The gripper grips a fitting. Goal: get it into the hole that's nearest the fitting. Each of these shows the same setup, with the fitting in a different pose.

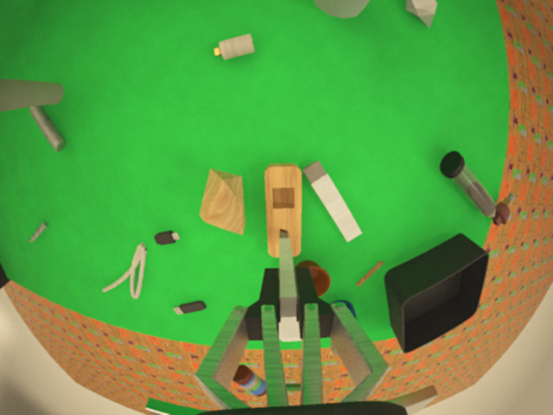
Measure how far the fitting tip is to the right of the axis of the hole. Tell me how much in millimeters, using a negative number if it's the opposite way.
0

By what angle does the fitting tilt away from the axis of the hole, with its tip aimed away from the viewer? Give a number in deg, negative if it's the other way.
0

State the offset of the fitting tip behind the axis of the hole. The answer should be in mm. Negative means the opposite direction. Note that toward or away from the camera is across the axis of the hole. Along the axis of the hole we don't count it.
0

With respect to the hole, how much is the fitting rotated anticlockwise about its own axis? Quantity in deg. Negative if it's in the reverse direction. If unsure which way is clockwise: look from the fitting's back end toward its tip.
0
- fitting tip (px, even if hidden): [284, 239]
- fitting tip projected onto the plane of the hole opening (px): [284, 236]
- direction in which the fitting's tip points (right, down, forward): [0.00, -0.35, 0.94]
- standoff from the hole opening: 4 mm

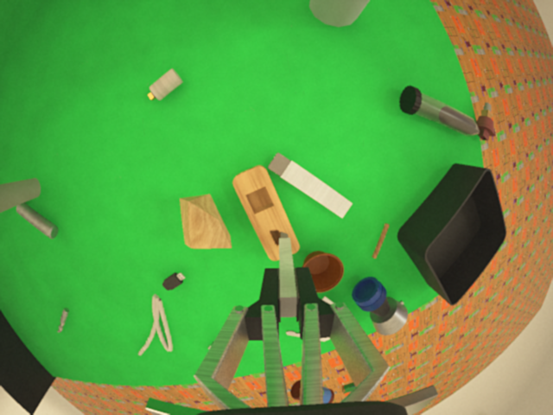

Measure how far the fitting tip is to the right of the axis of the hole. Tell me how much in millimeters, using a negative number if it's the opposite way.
6

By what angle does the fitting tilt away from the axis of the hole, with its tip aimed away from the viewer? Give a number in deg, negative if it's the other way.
-5

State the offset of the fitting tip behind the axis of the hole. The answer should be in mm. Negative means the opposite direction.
3

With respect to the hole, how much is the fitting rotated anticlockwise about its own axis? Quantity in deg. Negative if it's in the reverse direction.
-22
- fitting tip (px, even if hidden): [284, 239]
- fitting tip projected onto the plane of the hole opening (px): [284, 238]
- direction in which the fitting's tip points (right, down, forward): [0.00, -0.35, 0.94]
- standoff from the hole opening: 1 mm

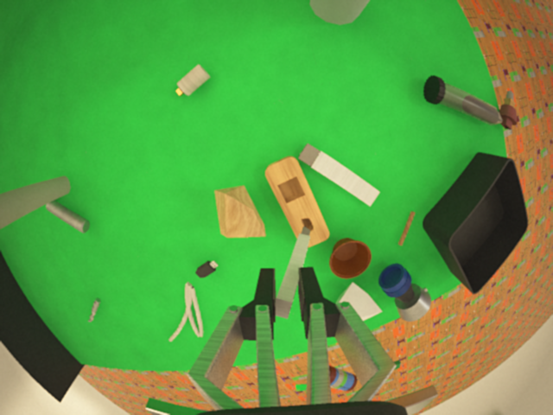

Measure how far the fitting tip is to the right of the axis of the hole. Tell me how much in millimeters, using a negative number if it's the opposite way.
-4

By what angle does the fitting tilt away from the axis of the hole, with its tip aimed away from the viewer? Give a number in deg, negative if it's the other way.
-4

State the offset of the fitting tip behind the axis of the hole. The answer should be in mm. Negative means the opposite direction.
2

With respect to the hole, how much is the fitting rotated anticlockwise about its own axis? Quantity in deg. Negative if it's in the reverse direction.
-34
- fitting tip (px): [305, 234]
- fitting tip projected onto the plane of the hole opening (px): [304, 228]
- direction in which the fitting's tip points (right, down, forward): [0.26, -0.42, 0.87]
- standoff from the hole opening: 14 mm

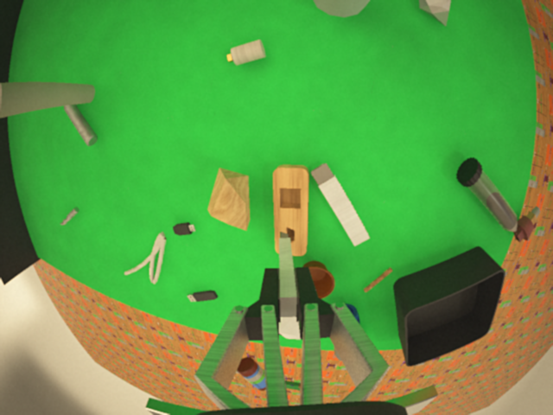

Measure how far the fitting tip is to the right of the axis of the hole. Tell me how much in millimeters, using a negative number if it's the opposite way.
-5

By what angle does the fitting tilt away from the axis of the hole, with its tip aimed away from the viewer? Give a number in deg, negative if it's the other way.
2

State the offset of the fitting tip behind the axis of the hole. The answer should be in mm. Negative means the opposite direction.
-1

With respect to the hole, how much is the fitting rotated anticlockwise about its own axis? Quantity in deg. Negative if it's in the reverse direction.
0
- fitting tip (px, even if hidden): [284, 239]
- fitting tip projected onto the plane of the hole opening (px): [285, 233]
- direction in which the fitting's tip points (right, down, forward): [0.00, -0.35, 0.94]
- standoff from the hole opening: 12 mm
